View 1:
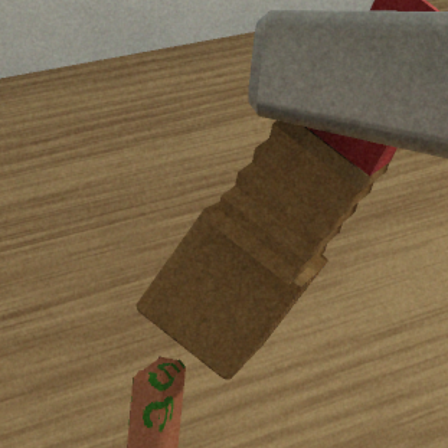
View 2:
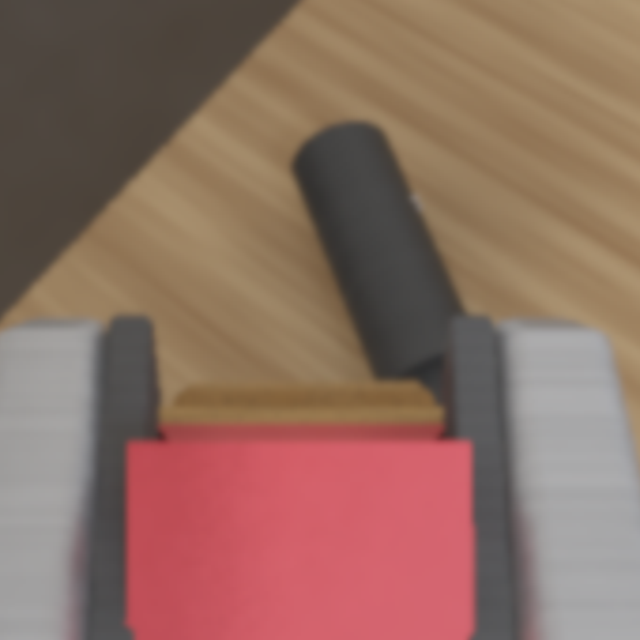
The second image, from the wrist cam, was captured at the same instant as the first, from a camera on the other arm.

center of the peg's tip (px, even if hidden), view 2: (251, 456)
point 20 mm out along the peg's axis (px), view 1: (177, 178)
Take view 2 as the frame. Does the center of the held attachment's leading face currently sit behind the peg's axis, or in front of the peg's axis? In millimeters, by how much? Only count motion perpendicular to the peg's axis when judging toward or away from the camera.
3 mm in front
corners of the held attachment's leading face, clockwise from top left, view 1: (131, 307), (179, 278), (263, 345), (227, 383)
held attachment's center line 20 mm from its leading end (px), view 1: (310, 181)
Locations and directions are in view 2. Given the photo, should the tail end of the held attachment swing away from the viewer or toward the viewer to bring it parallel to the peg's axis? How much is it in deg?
29.9° away
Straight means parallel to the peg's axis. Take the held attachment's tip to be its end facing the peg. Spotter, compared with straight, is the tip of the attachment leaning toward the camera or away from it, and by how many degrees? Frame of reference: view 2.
Away from the camera, 29.9°
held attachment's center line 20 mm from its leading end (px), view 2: (303, 502)
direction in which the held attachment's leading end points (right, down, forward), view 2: [0.01, 0.15, 0.99]
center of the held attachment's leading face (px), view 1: (201, 327)
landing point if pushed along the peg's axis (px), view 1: (198, 361)
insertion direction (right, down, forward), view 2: [0.00, 0.62, 0.78]
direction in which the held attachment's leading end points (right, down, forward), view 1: [-0.57, 0.74, 0.35]
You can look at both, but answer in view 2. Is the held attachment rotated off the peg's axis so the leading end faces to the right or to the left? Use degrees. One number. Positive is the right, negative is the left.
1.3
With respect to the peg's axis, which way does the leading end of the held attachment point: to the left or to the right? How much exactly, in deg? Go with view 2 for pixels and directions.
1.3° right
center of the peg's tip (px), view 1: (160, 365)
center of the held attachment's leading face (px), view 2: (305, 473)
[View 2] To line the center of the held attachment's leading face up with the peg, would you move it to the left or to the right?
left
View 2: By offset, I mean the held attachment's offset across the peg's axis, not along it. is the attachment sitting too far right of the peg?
yes
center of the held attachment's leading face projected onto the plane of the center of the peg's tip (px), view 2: (305, 496)
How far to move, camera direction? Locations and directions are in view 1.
3 mm toward the camera.
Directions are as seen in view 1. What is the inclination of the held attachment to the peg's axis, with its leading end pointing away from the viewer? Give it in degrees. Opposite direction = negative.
9.2
